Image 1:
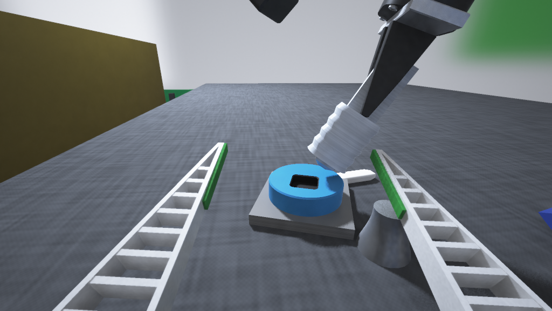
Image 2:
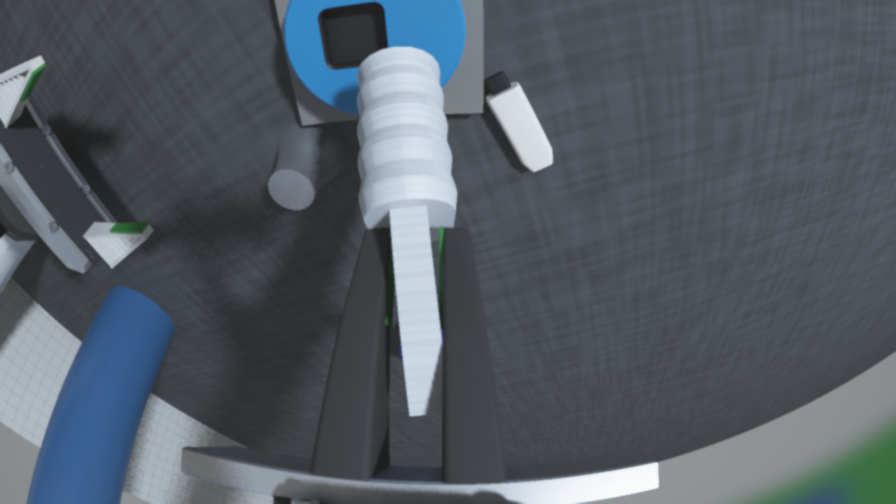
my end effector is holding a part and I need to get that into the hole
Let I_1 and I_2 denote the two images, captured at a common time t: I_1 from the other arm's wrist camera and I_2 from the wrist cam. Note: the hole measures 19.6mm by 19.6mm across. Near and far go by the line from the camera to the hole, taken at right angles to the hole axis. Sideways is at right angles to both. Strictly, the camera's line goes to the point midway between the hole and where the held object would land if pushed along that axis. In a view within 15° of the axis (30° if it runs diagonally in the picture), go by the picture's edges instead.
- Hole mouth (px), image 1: [304, 181]
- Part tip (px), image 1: [321, 165]
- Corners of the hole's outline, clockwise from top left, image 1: [293, 174], [318, 177], [317, 189], [289, 186]
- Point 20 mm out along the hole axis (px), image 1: [306, 157]
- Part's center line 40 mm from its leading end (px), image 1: [353, 123]
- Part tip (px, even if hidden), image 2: [399, 74]
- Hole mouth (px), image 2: [353, 36]
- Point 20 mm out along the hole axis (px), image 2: [337, 52]
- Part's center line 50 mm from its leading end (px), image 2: [412, 232]
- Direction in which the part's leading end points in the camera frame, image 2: [-0.12, -0.96, 0.26]
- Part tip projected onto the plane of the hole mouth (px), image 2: [401, 66]
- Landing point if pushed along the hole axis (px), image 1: [320, 174]

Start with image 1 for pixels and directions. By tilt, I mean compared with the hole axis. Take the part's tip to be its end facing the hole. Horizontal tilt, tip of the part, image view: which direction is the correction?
Right

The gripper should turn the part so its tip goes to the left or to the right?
So the tip goes to the right.

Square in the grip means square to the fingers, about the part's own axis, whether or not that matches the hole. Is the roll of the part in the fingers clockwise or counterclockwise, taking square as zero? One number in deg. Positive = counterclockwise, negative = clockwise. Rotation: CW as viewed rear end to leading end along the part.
-2

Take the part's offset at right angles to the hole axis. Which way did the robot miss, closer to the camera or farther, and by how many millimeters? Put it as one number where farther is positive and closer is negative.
+13.7 mm

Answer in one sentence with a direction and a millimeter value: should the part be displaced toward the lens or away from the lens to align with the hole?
It should be displaced 13.7 mm toward the lens.

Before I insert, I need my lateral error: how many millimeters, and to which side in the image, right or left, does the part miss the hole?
12.1 mm, right

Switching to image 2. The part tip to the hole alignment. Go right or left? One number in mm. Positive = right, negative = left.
-18.3

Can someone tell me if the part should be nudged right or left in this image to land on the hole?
It should be nudged left.
